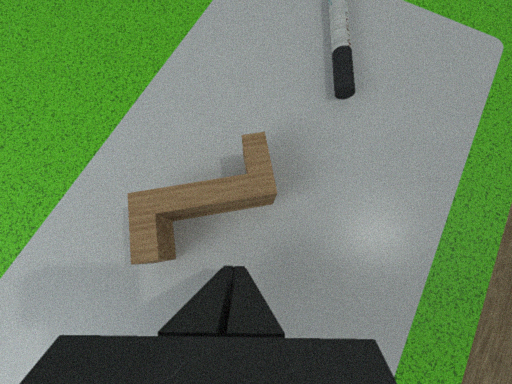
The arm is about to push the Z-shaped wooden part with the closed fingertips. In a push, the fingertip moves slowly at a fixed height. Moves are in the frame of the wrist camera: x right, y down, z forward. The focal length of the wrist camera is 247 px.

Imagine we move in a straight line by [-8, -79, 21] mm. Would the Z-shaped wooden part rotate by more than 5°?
Yes.
